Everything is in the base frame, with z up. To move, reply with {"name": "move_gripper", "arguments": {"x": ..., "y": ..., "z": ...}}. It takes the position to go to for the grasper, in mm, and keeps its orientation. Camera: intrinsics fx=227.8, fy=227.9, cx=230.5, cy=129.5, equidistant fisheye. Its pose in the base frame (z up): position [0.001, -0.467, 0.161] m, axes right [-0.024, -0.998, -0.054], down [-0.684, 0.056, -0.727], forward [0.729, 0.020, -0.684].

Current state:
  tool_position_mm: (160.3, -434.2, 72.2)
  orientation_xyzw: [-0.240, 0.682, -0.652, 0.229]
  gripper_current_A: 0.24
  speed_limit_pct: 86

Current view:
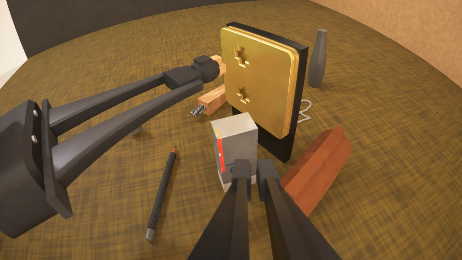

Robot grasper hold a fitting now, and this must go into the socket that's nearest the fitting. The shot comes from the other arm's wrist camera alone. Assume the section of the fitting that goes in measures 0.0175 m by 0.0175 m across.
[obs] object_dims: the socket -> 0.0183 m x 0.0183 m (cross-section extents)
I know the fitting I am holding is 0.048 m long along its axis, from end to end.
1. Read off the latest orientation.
[-0.240, 0.682, -0.652, 0.229]
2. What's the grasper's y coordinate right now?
-434.2
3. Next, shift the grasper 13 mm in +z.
{"name": "move_gripper", "arguments": {"x": 160.3, "y": -434.2, "z": 85.2}}
